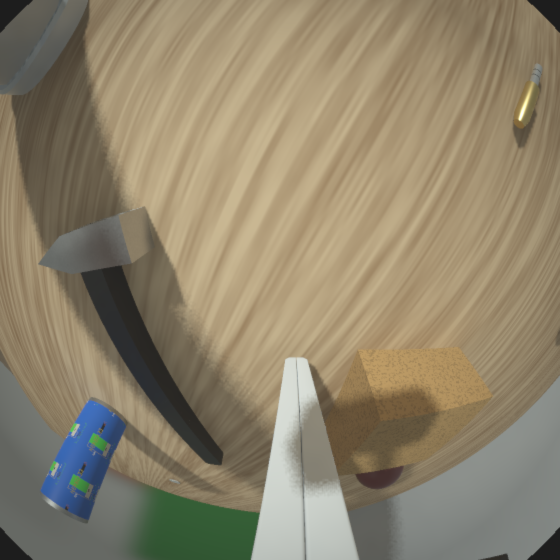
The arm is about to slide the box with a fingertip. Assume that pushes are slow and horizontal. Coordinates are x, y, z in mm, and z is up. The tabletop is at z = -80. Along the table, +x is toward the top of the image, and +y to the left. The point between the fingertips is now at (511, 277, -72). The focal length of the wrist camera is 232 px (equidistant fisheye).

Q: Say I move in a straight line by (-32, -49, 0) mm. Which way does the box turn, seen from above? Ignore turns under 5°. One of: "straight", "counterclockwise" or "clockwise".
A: straight

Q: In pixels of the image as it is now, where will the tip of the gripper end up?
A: (369, 390)

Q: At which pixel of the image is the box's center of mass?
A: (400, 417)
